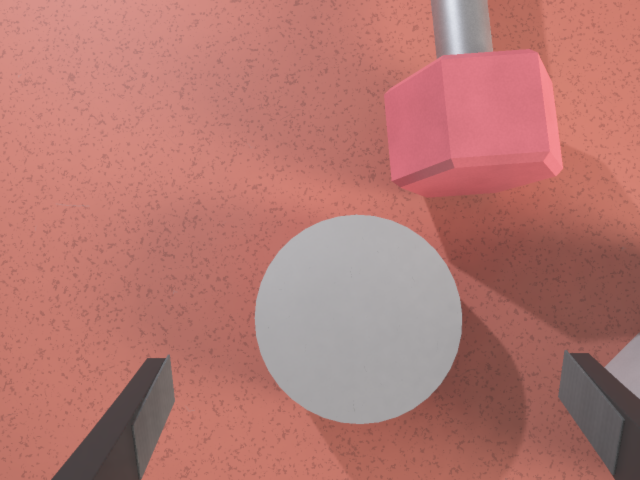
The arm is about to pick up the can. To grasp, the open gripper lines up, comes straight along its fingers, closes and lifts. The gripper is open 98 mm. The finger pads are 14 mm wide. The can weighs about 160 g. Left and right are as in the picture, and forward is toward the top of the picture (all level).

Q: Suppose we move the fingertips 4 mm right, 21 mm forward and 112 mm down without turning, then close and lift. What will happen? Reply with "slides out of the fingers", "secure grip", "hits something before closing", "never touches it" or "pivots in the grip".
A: secure grip

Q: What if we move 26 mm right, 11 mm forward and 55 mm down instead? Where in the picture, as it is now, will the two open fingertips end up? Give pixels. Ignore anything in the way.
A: (290, 326) and (569, 323)

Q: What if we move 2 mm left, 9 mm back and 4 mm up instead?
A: (160, 418) and (564, 414)
